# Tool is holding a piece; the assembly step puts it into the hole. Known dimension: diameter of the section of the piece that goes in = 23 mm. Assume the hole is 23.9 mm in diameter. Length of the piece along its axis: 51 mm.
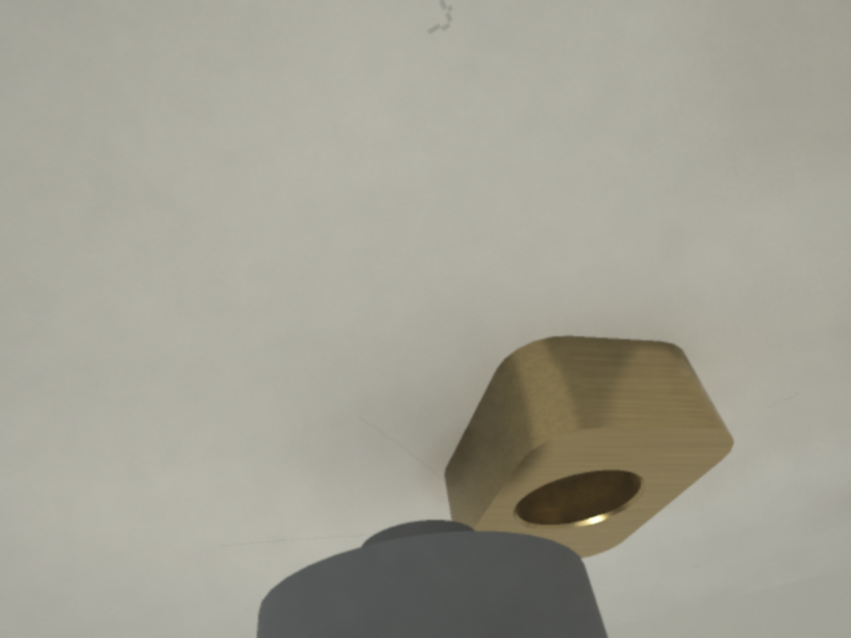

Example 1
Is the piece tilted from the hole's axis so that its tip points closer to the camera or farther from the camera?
Farther
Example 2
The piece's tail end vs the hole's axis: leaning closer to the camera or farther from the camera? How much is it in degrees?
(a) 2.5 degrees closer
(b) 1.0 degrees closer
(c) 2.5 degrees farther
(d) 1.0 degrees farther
a
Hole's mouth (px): (579, 502)
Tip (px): (419, 547)
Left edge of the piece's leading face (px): (361, 558)
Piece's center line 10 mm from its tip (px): (426, 605)
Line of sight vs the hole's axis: 69.1 degrees
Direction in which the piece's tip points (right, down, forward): [-0.12, -0.71, 0.69]
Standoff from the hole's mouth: 3.4 mm
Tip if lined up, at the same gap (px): (584, 520)
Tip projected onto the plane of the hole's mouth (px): (417, 528)
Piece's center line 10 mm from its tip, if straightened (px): (426, 606)
